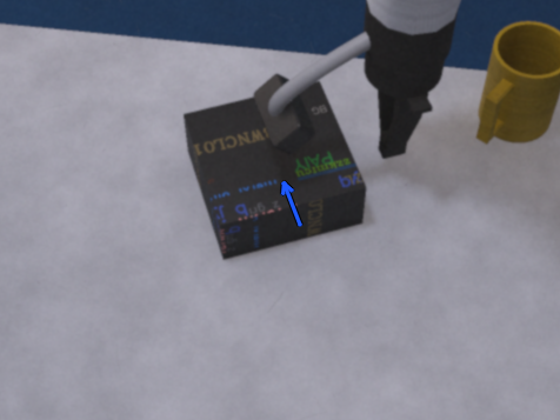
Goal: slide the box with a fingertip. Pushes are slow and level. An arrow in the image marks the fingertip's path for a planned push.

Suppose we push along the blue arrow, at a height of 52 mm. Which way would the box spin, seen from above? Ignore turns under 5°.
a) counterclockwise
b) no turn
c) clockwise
b
